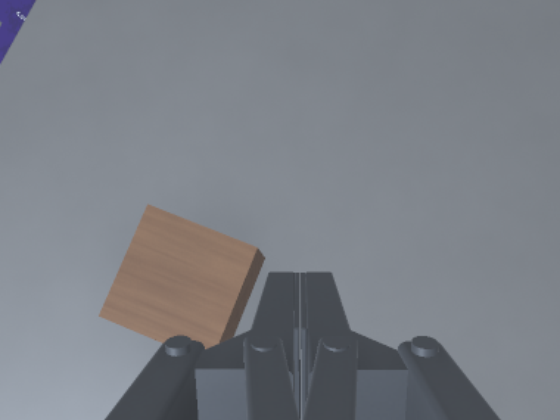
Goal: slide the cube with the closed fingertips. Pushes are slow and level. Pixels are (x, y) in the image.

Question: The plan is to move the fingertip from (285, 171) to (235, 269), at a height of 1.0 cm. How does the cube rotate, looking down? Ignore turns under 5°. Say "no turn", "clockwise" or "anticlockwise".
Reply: clockwise
